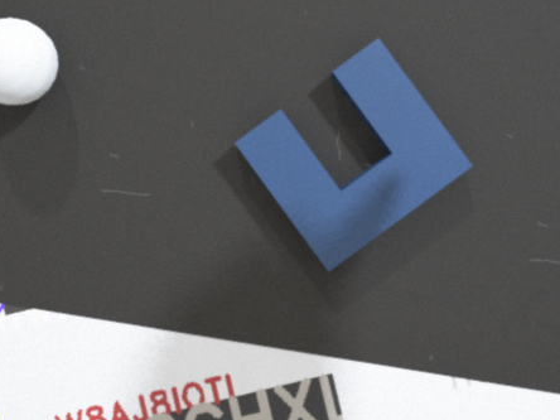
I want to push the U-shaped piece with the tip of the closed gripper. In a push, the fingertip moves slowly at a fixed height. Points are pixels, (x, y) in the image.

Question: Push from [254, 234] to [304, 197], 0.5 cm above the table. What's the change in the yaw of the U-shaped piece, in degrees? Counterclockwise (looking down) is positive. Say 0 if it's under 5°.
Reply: 0
